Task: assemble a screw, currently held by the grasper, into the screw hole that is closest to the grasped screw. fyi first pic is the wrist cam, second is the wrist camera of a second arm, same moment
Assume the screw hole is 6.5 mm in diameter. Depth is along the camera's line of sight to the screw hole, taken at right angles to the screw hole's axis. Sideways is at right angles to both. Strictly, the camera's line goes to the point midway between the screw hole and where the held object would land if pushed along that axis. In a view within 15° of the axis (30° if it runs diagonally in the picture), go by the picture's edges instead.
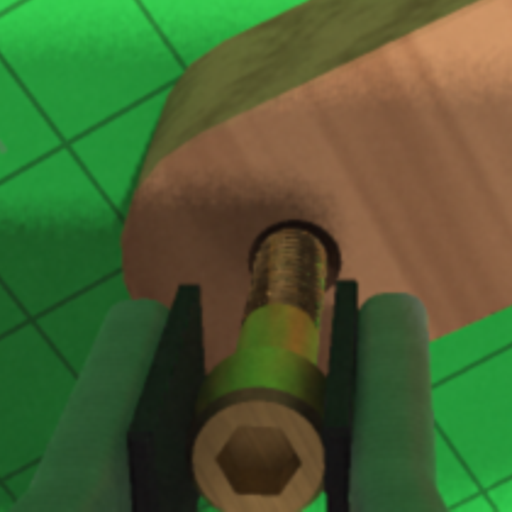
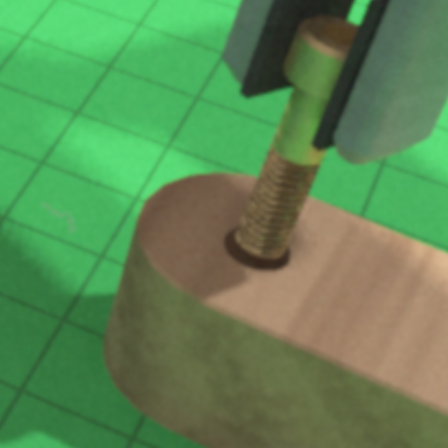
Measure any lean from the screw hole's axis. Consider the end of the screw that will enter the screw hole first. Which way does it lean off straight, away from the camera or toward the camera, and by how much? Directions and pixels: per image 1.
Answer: Away from the camera, 6°

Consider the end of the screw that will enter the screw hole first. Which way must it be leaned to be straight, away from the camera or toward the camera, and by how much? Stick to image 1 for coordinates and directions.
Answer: Toward the camera, 6°

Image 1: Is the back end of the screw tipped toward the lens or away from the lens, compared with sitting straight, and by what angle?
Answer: Toward the lens, 6°

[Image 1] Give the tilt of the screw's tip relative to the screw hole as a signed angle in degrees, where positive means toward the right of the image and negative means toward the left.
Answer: +2°

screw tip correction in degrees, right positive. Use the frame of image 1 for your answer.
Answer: -2

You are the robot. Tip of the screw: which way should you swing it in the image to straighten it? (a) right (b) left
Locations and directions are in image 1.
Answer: b
